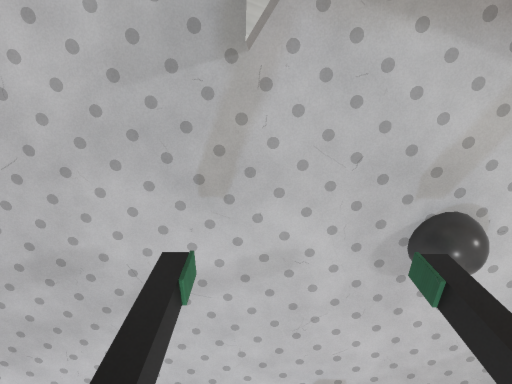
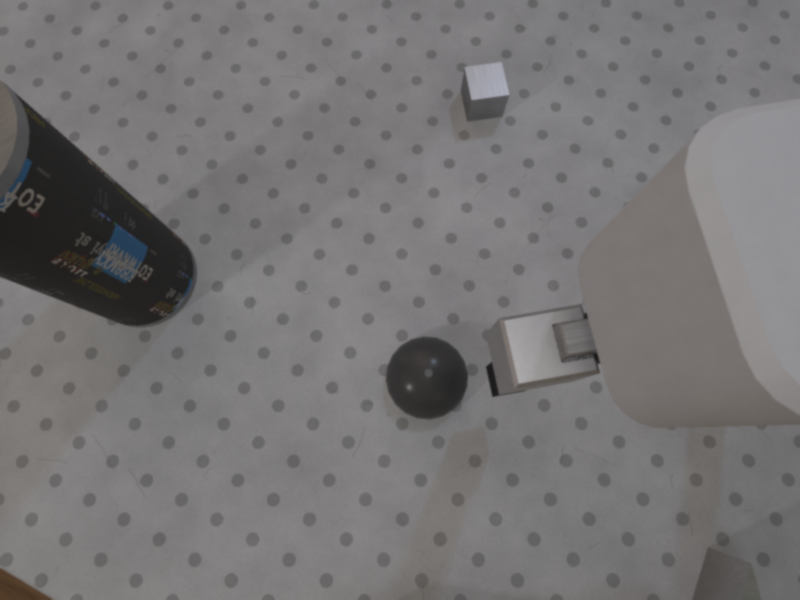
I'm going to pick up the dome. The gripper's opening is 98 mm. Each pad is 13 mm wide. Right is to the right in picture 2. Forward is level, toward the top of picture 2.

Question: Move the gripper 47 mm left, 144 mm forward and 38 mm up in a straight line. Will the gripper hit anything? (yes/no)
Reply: no
